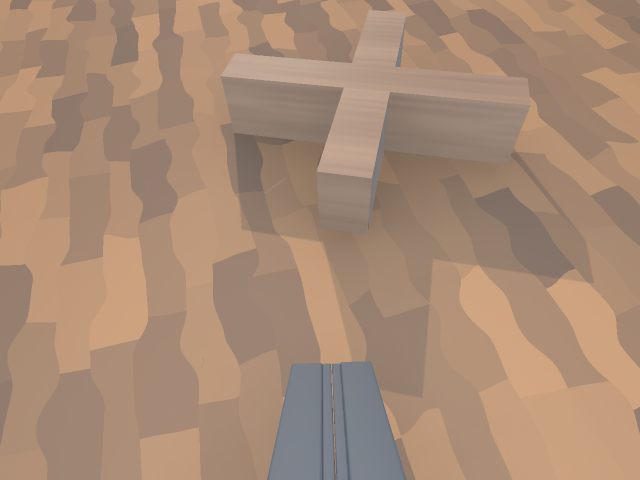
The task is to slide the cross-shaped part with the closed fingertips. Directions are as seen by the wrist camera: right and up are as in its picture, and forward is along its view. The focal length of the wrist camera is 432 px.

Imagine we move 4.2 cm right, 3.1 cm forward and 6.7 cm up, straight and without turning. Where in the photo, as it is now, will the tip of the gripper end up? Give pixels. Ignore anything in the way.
(466, 132)

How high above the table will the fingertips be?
2.4 cm

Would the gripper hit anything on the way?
No.

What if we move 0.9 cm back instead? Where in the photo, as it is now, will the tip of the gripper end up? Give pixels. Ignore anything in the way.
(333, 395)
